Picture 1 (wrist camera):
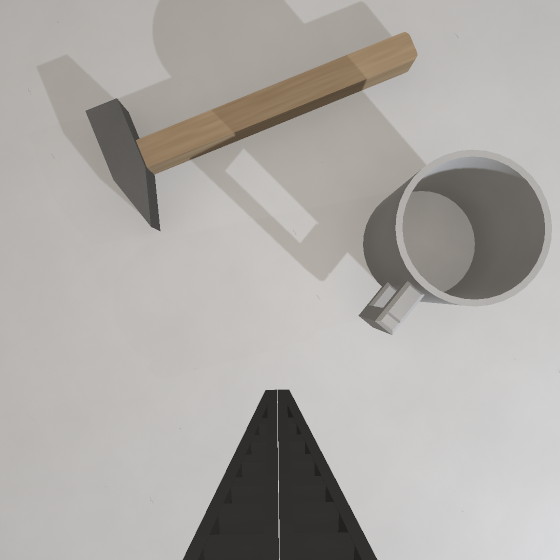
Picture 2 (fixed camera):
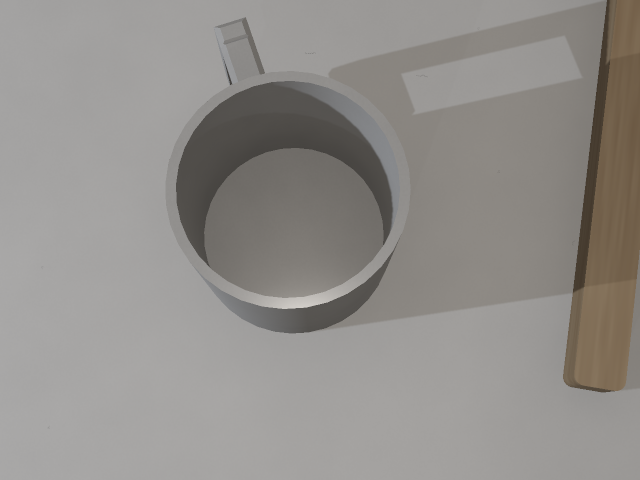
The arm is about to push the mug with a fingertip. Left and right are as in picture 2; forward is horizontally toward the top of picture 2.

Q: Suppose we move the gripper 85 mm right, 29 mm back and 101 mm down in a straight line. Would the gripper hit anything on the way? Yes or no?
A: No
